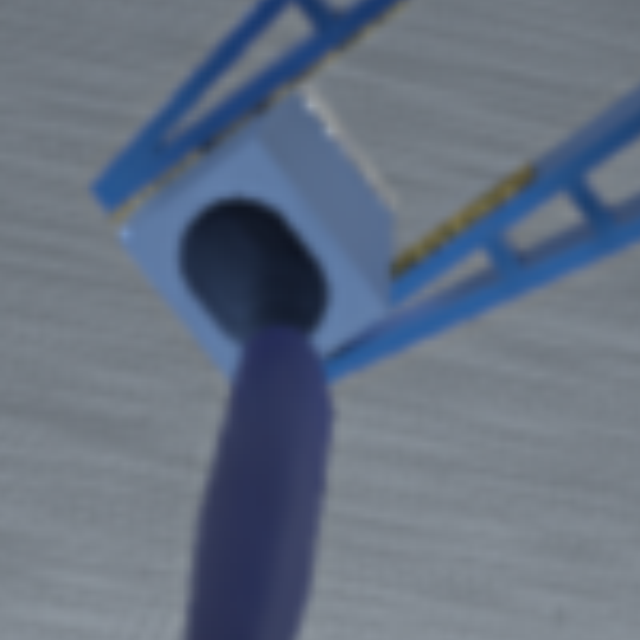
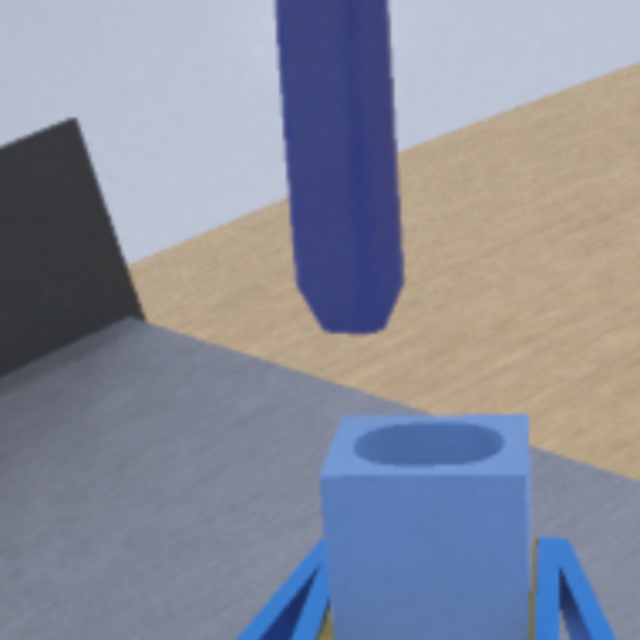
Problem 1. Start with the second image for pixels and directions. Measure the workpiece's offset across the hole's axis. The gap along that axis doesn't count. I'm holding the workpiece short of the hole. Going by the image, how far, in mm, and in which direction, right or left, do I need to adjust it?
5.9 mm, right

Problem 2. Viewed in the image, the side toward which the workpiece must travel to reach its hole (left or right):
Right

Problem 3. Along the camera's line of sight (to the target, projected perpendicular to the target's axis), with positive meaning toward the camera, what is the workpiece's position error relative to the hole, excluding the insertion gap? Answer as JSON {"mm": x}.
{"mm": -1.1}
